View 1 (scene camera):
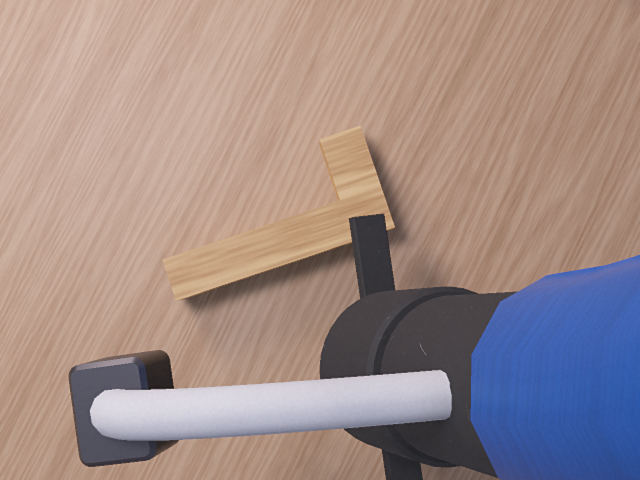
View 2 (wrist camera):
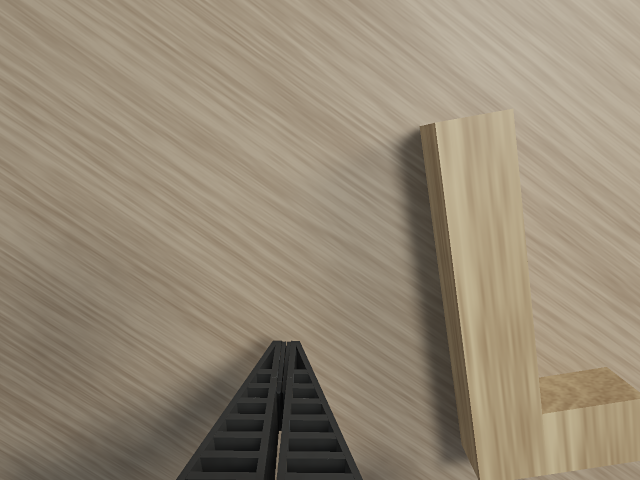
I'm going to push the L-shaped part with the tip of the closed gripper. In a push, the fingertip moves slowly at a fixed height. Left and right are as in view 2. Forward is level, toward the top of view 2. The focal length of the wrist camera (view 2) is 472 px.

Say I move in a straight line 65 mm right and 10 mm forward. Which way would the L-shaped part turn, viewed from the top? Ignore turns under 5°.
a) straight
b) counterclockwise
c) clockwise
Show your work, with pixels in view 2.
The push goes from (287, 359) to (503, 328).
In view 2, it goes mostly right.
The center of mass is at (505, 327).
The push's line passes through the center of mass.
Pushing right, through the center of mass, slides it with almost no turn.
Answer: a
